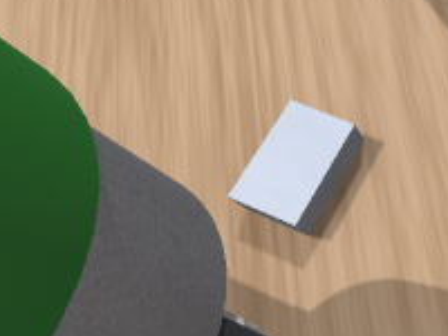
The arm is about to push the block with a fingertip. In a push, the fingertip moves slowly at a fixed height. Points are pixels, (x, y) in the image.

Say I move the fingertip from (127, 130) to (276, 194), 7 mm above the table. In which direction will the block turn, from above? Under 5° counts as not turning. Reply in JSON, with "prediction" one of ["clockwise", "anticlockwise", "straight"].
{"prediction": "anticlockwise"}
